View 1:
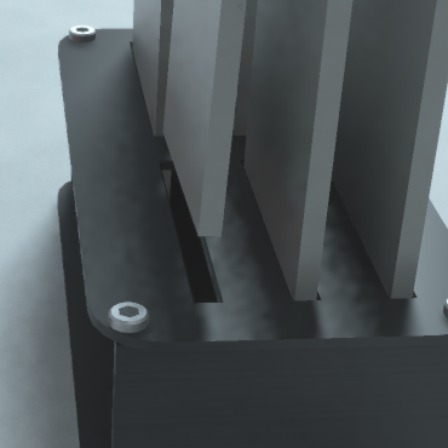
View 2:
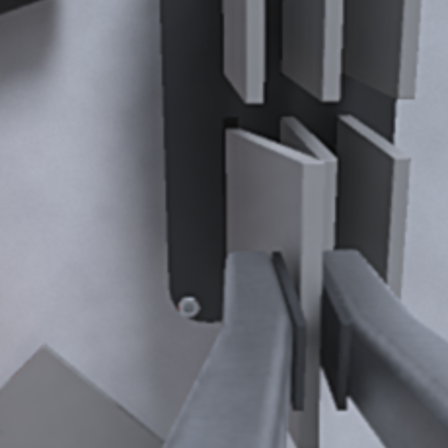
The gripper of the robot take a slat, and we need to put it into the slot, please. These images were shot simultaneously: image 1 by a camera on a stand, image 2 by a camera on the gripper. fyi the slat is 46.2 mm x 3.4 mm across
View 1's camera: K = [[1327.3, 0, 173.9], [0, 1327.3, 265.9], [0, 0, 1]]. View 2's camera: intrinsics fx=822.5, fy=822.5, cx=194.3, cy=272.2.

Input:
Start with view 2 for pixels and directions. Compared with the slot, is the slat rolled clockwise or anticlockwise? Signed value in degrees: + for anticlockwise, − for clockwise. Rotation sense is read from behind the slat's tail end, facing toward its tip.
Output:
-1

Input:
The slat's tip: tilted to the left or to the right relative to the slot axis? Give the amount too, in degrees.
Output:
left, 5°

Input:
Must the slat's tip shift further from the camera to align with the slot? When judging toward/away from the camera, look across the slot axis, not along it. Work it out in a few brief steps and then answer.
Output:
View 2: tip at (233, 219), slot at (232, 206)
View 1: tip at (189, 180), slot at (187, 225)
Let g be the gap along the axis, d the offset away from view 2's camera, and s the offset to the right in view 2
s ≈ -0.8 mm
In view 2 it looks 3.5 mm out along the axis: 0.27 g + 0.96 d + 0.01 s = 3.5
In view 1 it looks 7.1 mm out along the axis: 0.88 g - 0.43 d + 0.21 s = 7.1
Solving: g = 8.8 mm, d = 1.2 mm
Final answer: no

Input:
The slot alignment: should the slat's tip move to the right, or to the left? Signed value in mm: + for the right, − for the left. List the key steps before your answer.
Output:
Tip at (233, 219), slot at (232, 206)
Gap along the axis ≈ 8.8 mm
Pushed straight in, it lands at (230, 210)
Its miss has a component of 3.1 px to the left
Scale that way ≈ 3.73 px/mm
Offset = 3.1 / 3.73 = 0.8 mm
Final answer: 0.8

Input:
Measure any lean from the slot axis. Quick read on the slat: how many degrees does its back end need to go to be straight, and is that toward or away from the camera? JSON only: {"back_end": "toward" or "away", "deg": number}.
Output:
{"back_end": "away", "deg": 5}

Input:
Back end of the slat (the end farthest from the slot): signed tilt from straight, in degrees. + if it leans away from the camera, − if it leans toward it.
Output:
-5°
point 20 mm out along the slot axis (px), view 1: (194, 112)
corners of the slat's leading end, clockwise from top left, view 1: (162, 133), (181, 133), (221, 237), (198, 237)
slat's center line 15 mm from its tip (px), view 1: (197, 88)
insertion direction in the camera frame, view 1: [-0.05, 0.86, 0.51]
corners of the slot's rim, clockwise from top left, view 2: (224, 118), (239, 118), (239, 287), (225, 287)
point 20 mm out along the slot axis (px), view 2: (238, 226)
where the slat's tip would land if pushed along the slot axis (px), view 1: (186, 229)

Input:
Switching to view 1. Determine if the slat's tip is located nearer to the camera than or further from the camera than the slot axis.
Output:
nearer

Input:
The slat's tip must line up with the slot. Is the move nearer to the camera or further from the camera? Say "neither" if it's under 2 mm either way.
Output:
neither
